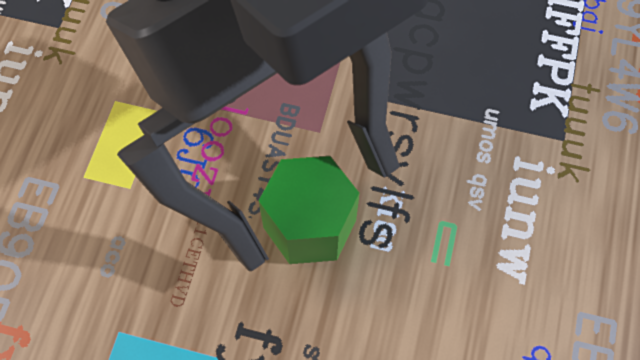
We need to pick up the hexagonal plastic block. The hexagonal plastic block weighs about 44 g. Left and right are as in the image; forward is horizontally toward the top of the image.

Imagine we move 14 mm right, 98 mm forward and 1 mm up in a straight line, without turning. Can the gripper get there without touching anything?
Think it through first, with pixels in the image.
Path of the gripper's tip: [320, 212] to [348, 29]
Height above the table: 37 mm to 38 mm
After 19 mm, a finger hits the hexagonal plastic block at [266, 210].
Answer: No.
